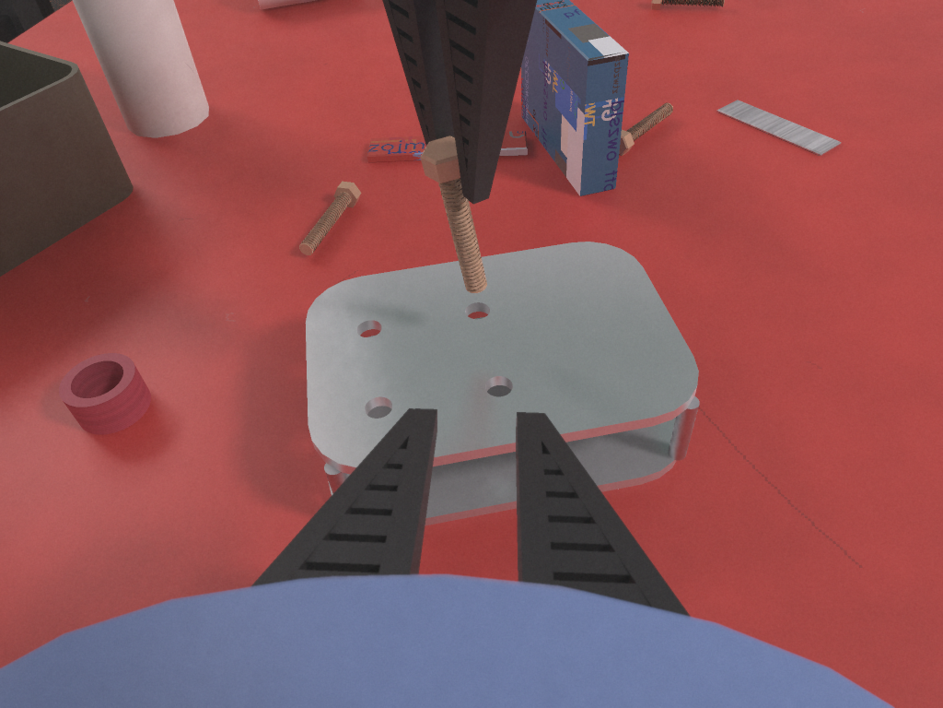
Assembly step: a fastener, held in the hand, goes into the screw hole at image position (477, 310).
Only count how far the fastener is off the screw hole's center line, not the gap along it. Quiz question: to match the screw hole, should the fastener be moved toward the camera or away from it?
Away from it

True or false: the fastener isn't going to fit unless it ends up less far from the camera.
False

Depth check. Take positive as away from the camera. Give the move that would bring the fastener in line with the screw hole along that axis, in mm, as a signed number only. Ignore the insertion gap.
+11

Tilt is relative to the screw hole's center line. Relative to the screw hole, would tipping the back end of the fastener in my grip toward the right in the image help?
Yes

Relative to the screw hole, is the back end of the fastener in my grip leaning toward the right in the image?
No

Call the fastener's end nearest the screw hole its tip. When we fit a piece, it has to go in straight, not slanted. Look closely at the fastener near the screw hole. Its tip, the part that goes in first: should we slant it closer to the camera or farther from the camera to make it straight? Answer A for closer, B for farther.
A

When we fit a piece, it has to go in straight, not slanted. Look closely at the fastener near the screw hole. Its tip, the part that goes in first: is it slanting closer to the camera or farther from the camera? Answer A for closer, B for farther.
B
